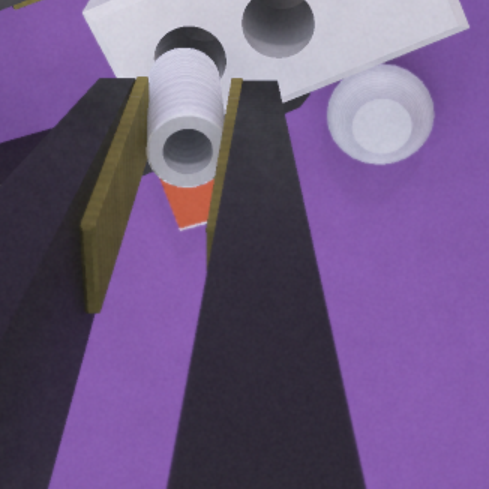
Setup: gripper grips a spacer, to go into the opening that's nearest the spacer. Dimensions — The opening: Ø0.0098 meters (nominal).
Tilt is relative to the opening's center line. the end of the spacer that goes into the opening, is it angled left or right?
left
